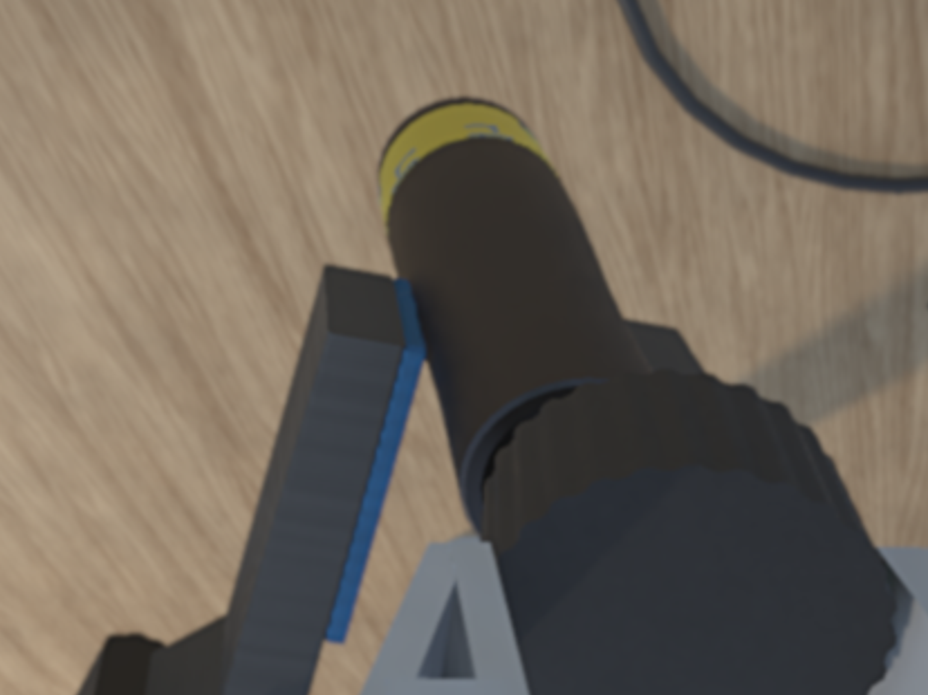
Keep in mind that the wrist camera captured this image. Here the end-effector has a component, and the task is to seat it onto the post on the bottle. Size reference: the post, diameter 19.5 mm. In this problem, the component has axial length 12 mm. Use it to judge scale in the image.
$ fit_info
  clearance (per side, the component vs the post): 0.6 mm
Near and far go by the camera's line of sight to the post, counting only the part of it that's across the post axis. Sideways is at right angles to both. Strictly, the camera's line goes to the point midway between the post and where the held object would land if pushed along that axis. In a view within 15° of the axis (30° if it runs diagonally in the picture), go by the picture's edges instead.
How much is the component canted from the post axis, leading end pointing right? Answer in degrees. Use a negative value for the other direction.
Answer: 8

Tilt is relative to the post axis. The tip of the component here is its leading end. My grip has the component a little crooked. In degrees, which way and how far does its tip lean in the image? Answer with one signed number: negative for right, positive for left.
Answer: -8°

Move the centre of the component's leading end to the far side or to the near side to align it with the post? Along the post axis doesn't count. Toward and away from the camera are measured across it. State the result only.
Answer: Far side

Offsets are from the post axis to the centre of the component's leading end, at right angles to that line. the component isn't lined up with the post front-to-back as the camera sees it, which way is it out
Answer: forward, toward the camera

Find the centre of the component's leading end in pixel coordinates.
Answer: (658, 520)

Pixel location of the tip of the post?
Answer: (578, 483)

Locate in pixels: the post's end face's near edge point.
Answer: (537, 390)

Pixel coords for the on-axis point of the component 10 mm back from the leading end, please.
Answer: (679, 615)

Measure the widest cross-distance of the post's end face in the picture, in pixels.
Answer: 239 px

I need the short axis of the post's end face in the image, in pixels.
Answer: 193 px

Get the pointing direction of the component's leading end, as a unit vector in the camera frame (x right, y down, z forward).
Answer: [0.14, -0.39, 0.91]

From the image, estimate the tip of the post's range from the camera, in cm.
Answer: 9.9 cm

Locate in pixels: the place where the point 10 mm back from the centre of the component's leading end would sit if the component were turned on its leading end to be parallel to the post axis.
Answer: (702, 615)

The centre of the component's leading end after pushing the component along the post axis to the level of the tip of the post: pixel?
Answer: (627, 455)
